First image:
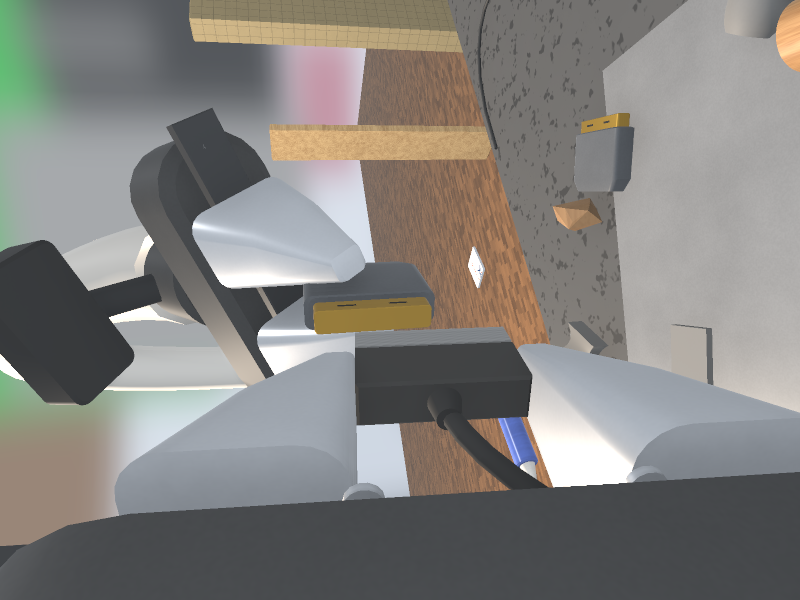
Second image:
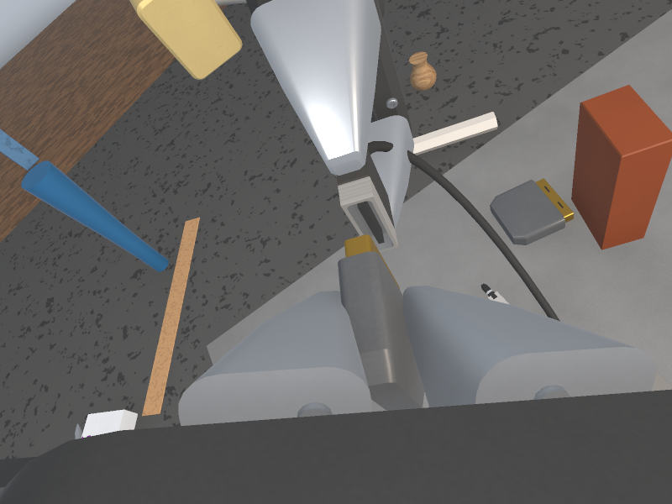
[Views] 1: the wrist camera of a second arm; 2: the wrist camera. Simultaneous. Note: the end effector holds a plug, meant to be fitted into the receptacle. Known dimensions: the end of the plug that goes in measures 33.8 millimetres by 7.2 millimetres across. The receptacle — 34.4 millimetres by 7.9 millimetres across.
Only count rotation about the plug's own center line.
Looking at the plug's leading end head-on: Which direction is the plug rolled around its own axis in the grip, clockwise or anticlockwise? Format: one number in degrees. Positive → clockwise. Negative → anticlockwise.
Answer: +22.2
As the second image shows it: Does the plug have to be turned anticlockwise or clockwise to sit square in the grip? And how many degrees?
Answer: clockwise, 22.2 degrees
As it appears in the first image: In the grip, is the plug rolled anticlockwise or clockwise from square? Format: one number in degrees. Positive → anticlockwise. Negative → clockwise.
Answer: -22.2
